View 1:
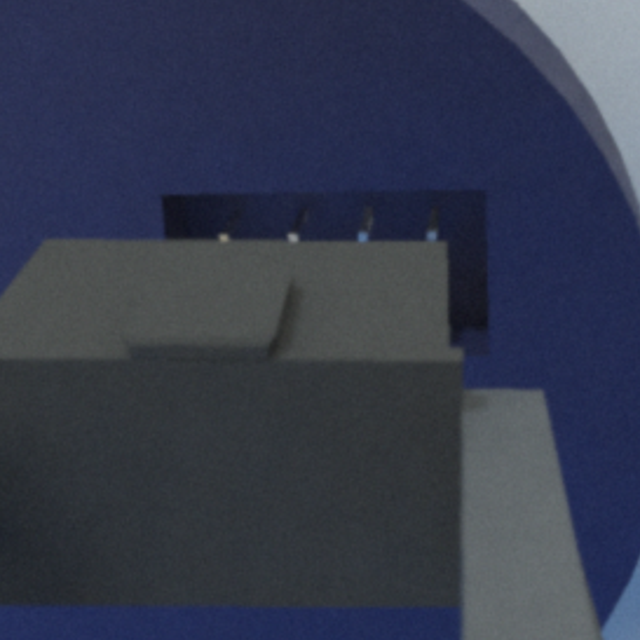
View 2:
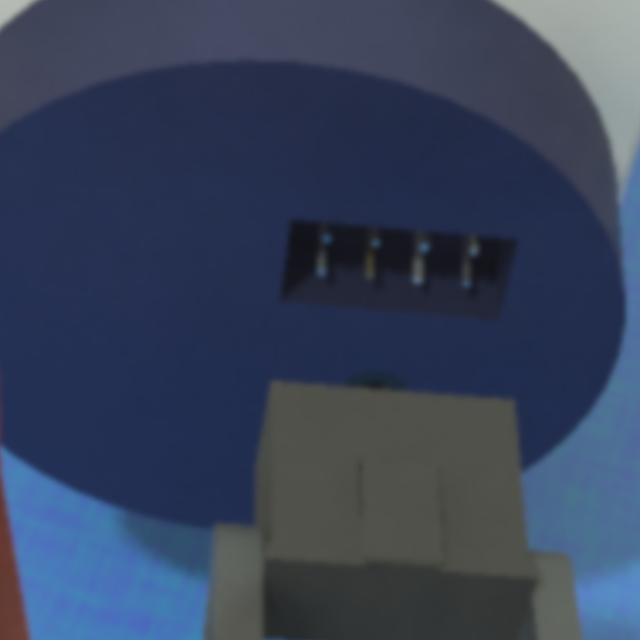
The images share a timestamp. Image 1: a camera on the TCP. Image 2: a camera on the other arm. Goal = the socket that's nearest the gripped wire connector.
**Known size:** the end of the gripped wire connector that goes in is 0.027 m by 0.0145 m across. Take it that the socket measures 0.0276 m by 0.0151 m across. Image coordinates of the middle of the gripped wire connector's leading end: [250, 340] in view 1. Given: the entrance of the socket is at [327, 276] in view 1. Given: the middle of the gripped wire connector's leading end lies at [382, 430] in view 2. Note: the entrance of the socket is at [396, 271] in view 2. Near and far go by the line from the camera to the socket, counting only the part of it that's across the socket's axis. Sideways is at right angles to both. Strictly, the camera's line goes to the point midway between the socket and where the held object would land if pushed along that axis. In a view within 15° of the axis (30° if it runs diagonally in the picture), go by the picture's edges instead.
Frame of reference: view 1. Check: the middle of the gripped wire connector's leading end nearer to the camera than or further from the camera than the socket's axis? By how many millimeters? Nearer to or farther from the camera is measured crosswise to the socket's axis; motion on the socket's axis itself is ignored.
nearer, 4.0 mm
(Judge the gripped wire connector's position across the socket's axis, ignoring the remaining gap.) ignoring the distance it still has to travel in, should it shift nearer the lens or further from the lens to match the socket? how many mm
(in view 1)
further from the lens, 4.0 mm
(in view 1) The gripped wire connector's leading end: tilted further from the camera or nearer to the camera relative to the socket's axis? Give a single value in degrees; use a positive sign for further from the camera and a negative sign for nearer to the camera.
2
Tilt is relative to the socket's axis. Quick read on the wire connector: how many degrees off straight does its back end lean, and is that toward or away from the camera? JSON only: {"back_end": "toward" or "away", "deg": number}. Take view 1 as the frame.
{"back_end": "toward", "deg": 2}
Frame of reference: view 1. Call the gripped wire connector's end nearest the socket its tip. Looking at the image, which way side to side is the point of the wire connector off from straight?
Left
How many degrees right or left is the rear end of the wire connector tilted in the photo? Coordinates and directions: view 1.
2° right.
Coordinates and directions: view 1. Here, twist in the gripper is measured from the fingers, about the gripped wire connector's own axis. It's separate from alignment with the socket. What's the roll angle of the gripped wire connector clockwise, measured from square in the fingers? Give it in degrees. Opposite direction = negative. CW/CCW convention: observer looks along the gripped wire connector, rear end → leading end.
0
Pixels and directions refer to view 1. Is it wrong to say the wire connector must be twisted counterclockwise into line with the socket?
No
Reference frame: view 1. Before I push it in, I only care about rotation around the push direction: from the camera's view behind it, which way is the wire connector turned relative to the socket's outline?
Clockwise
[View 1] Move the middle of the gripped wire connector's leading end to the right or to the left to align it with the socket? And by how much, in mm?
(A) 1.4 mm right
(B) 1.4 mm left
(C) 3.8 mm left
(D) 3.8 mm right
D
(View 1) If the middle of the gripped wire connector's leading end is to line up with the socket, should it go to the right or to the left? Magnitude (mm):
right, 3.8 mm
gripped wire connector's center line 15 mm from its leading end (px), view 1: [224, 422]
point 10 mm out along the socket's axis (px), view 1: [314, 316]
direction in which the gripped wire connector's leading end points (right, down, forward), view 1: [-0.02, -0.33, 0.94]
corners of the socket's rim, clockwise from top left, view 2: [290, 219], [519, 239], [499, 321], [279, 301]
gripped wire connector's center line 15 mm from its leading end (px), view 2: [387, 538]
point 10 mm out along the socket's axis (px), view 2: [396, 333]
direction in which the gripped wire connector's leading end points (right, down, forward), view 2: [0.03, -0.74, 0.67]
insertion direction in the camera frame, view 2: [0.07, -0.75, 0.66]
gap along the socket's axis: 29.0 mm
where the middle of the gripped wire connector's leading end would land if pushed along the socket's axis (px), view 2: [385, 241]
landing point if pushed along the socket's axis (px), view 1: [300, 219]
